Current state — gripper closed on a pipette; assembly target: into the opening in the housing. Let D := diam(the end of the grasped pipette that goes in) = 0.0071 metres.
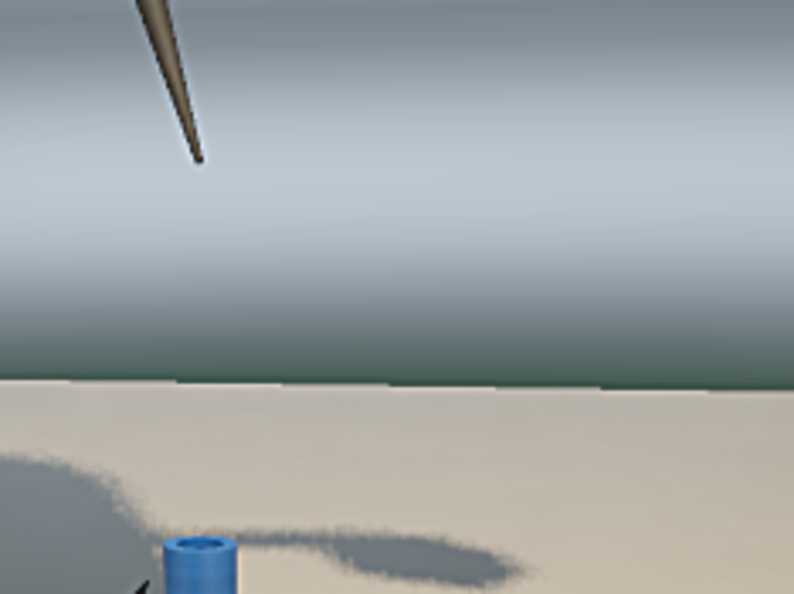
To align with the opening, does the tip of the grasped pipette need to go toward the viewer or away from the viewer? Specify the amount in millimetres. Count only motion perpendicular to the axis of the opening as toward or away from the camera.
Hard to tell from this view: probably between 3.0 mm toward and 7.0 mm away. I'd look again from closer, or from another side.
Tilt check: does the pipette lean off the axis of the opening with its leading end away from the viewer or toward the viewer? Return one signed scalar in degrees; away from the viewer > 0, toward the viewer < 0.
-28.3
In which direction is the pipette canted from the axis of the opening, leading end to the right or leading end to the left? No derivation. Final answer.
right
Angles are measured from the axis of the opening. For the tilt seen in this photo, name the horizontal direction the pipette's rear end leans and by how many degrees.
Left, 14.6°
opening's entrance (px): (200, 543)
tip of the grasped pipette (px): (199, 162)
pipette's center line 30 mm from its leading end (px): (151, 1)
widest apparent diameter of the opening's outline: 46 px
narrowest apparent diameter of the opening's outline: 11 px
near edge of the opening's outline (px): (200, 549)
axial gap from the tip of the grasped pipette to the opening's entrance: 61.6 mm
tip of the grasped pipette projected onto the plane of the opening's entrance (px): (202, 544)
